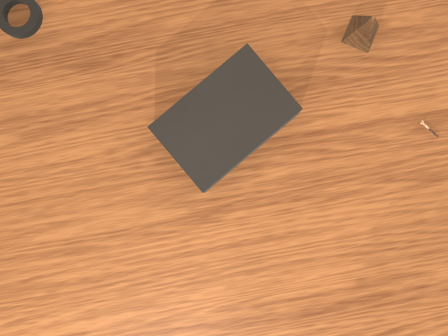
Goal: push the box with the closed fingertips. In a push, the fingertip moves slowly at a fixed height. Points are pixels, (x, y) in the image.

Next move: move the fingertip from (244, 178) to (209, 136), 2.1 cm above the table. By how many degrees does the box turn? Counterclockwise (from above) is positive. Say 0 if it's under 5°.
-25
